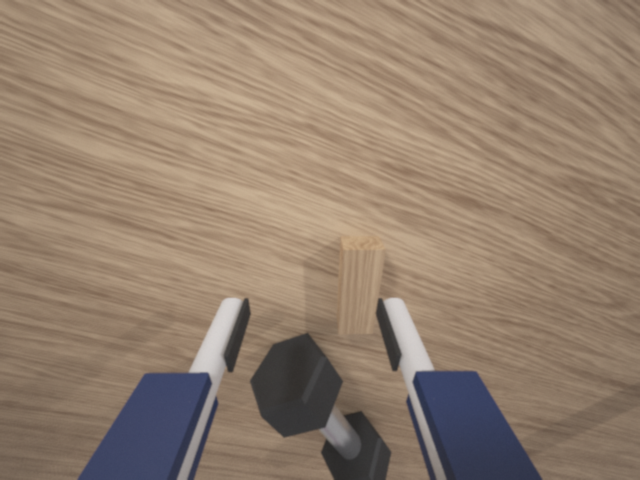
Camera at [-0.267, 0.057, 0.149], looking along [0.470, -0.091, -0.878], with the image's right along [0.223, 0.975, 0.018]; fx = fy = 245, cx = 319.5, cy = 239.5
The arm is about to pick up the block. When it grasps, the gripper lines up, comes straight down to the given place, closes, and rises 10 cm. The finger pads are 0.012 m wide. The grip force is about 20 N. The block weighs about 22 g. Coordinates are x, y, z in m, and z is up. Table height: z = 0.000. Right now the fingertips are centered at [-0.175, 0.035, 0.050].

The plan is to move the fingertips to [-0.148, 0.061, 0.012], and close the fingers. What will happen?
It's held firmly, and lifts cleanly.

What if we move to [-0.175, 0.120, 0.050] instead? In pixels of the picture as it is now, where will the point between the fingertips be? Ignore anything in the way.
[477, 275]

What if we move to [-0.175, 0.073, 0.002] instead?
[367, 246]
